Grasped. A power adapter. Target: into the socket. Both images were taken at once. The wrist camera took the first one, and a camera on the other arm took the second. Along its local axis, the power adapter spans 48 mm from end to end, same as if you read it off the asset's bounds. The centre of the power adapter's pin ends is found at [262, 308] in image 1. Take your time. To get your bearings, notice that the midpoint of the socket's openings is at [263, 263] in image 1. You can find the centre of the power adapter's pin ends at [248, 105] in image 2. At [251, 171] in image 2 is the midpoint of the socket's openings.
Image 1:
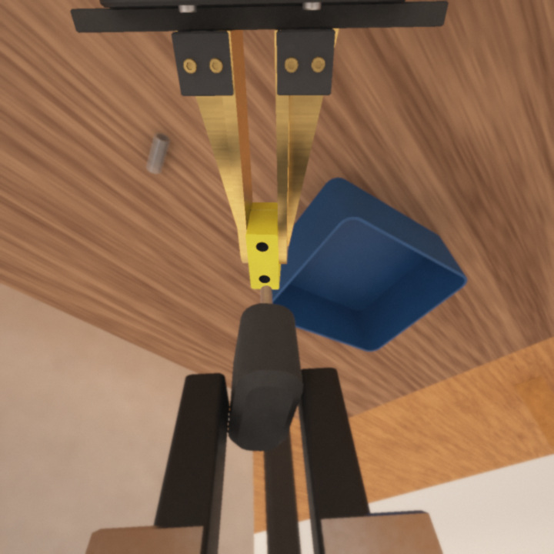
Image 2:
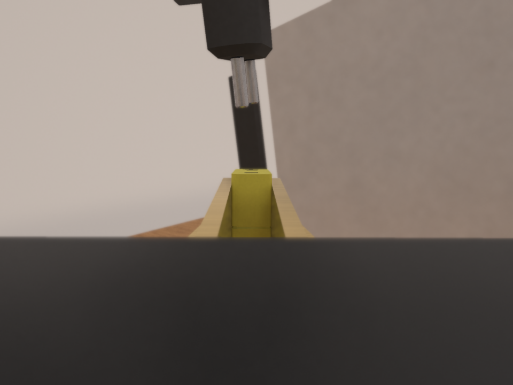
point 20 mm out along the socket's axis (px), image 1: [259, 298]
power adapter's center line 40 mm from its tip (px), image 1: [263, 395]
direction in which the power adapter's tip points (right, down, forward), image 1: [-0.04, -0.57, 0.82]
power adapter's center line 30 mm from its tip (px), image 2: [239, 13]
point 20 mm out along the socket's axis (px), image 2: [251, 114]
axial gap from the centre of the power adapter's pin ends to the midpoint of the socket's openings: 23.6 mm
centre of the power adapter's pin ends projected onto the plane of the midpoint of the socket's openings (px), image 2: [247, 170]
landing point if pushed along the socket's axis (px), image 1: [266, 267]
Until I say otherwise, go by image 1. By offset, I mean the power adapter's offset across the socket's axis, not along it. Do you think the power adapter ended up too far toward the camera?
No
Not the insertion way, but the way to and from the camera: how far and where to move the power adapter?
1.8 mm closer to the camera
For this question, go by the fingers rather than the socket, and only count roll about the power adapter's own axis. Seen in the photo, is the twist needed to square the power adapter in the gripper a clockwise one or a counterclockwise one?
It's a counterclockwise twist.
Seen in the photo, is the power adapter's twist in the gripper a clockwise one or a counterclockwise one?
It's a clockwise twist.
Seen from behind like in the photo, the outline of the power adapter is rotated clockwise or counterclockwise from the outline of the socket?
clockwise
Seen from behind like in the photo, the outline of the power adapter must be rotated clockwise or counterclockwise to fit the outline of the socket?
counterclockwise
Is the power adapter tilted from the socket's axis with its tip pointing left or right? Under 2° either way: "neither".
left
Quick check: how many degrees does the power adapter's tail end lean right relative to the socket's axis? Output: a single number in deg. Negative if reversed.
4
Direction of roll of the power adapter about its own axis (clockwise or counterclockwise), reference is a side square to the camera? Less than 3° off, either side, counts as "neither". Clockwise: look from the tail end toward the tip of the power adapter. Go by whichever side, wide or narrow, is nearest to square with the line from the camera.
clockwise
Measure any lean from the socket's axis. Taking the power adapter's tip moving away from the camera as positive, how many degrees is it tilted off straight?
11°
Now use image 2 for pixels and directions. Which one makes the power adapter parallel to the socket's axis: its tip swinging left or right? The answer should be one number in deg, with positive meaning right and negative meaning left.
-6
